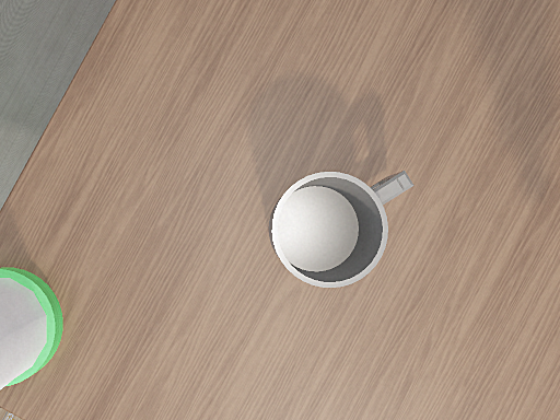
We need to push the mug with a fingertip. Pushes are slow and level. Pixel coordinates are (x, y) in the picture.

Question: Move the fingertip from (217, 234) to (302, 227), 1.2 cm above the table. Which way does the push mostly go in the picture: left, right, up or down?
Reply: right

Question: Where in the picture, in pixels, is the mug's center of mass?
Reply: (328, 224)

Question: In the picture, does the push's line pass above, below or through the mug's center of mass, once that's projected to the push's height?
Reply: Through it

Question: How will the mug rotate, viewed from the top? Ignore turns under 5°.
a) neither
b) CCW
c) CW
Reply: a
